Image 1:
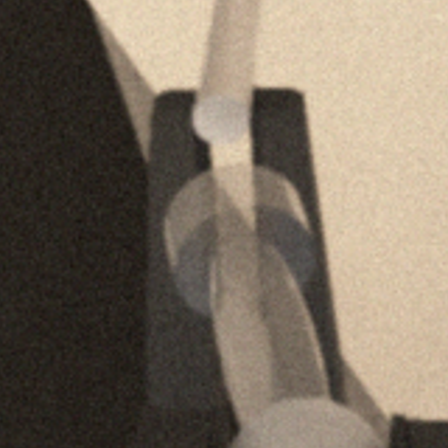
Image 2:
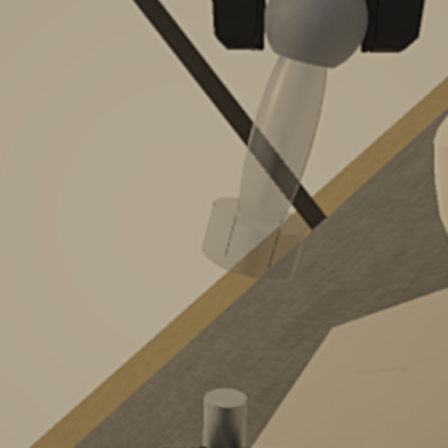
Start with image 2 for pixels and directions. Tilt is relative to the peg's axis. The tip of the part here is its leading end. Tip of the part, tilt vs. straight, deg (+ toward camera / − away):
-6.1°
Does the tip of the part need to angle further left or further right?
Further right
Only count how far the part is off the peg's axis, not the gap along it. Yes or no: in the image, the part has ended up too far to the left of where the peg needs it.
No
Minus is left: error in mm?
3.2 mm
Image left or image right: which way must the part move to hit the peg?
Image left
